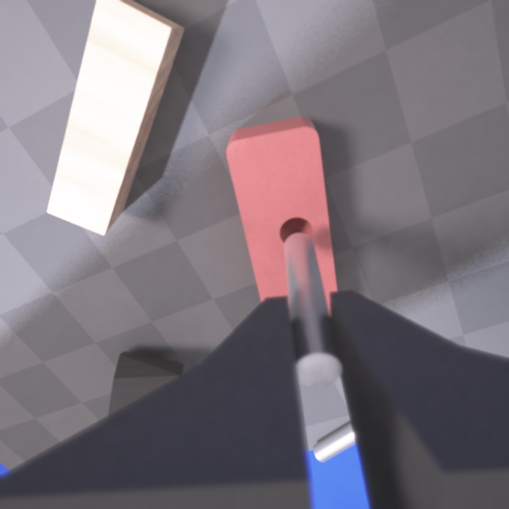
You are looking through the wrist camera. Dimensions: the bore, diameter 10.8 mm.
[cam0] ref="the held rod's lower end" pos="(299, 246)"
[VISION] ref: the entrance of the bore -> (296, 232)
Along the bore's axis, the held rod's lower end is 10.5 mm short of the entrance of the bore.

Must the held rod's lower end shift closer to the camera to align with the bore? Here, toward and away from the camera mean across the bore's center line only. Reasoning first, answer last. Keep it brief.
Leading end at (299, 246), bore at (296, 232)
Gap along the axis ≈ 10.5 mm
Pushed straight in, it lands at (296, 230)
Its miss has a component of 2.0 px closer to the camera
Scale that way ≈ 2.77 px/mm
Offset = 2.0 / 2.77 = 0.7 mm
Answer: No
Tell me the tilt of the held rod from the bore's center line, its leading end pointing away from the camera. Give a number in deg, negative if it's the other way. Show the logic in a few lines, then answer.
If it were straight, the held rod would be seen about 29° from end-on
It's seen about 29° from end-on
Its rear end leans 29 - 29 = 0°
Answer: 0
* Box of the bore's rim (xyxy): [279, 217, 313, 247]
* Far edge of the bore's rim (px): (298, 247)
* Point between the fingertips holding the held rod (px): (309, 315)
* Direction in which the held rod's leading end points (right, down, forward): [0.02, -0.49, 0.87]
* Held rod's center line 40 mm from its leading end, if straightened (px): (312, 335)
